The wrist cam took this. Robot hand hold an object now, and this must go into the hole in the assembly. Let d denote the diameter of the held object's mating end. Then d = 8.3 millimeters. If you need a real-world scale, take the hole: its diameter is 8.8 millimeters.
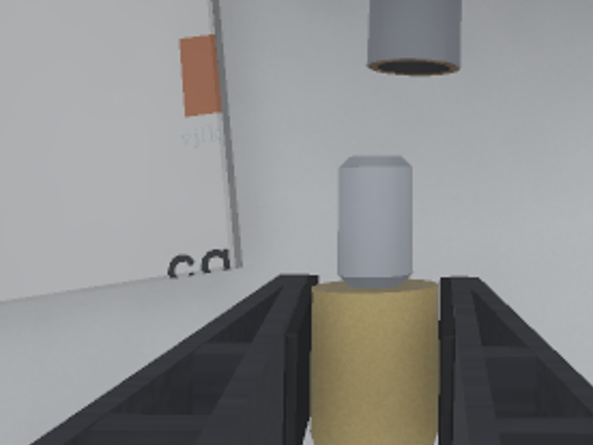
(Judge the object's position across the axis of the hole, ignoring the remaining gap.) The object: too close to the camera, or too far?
Too close
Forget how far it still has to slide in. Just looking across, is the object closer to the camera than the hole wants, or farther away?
closer
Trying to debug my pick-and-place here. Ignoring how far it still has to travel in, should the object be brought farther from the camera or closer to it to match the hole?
Farther
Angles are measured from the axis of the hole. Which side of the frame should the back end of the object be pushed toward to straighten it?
Left
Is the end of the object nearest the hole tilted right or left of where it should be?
left
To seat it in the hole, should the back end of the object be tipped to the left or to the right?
left
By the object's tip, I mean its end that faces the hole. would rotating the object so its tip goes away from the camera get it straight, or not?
yes
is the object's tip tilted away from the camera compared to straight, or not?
no
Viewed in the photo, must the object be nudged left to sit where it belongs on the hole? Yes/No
No
